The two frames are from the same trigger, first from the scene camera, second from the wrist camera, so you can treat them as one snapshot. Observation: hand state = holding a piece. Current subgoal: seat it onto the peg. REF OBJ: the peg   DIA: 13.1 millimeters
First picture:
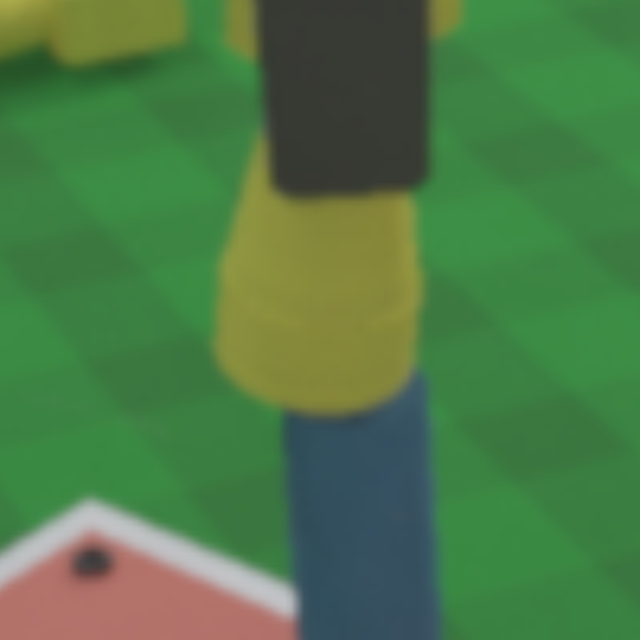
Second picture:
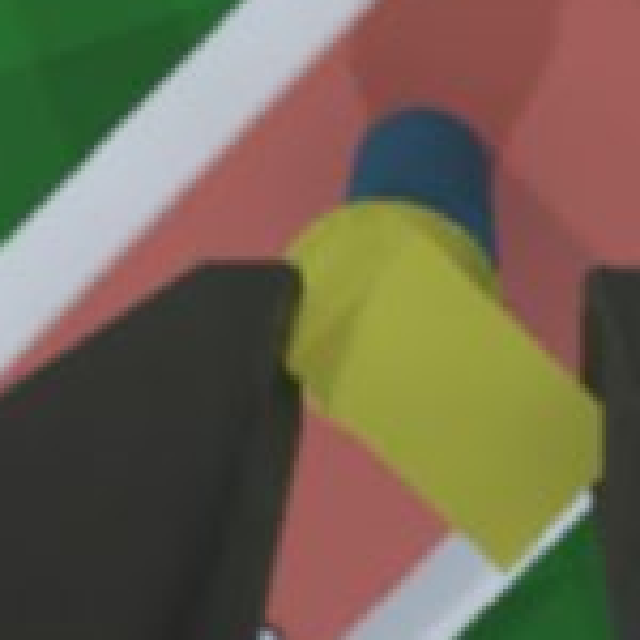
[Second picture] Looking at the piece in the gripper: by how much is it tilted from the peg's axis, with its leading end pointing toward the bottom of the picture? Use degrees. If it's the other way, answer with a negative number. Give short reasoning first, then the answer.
Leading end at [381, 309]
50 mm back along its center line: [462, 403]
If it were straight, that would be at [358, 510]
The difference has a component of 102.8 px toward the top of the picture
At about 16.43 px/mm, that's 102.8 / 16.43 = 6.3 mm
Its tail end leans asin(6.3 / 50) = 7° that way, so its leading end points toward the bottom of the picture
Answer: 7
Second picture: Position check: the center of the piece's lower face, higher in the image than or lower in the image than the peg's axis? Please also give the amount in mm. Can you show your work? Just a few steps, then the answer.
Leading end at [381, 309], peg at [415, 264]
Gap along the axis ≈ 1.9 mm
Pushed straight on, it lands at [381, 303]
Its miss has a component of 39.5 px toward the bottom of the picture
Scale that way ≈ 12.36 px/mm
Offset = 39.5 / 12.36 = 3.2 mm
Answer: 3.2 mm lower
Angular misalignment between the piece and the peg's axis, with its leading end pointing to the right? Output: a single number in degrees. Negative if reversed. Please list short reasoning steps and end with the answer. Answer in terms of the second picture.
Leading end at [381, 309]
50 mm back along its center line: [462, 403]
If it were straight, that would be at [358, 510]
The difference has a component of 104.5 px to the right
At about 17.03 px/mm, that's 104.5 / 17.03 = 6.1 mm
Its tail end leans asin(6.1 / 50) = 7° that way, so its leading end points to the left
Answer: -7
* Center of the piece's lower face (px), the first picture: [313, 355]
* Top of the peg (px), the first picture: [353, 387]
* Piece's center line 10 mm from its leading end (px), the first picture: [322, 259]
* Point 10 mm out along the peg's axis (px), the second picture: [413, 293]
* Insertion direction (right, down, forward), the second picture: [-0.01, -0.16, 0.99]
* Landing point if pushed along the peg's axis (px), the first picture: [314, 375]
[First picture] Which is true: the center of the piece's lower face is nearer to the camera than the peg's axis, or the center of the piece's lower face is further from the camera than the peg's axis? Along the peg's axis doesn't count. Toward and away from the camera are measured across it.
Further
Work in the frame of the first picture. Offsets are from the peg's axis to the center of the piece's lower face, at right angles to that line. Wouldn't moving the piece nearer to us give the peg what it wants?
Yes
